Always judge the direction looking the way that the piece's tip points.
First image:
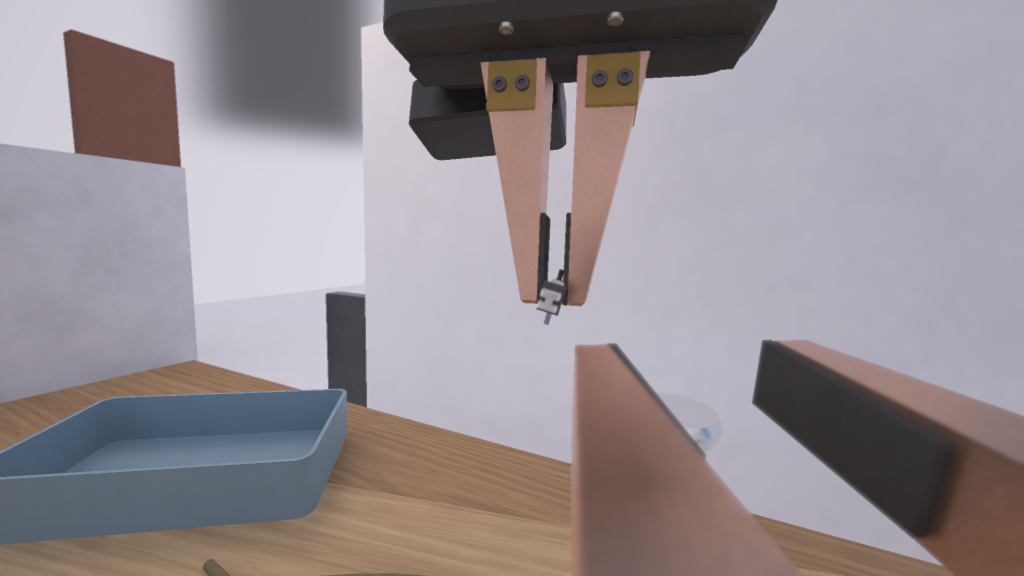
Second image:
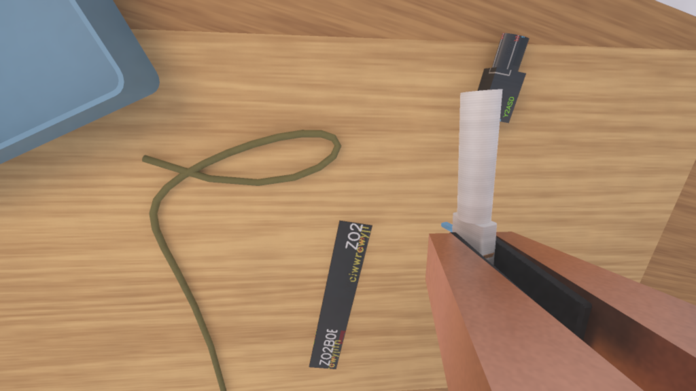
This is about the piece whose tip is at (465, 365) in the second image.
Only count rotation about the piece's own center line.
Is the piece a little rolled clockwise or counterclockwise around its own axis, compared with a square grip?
Counterclockwise
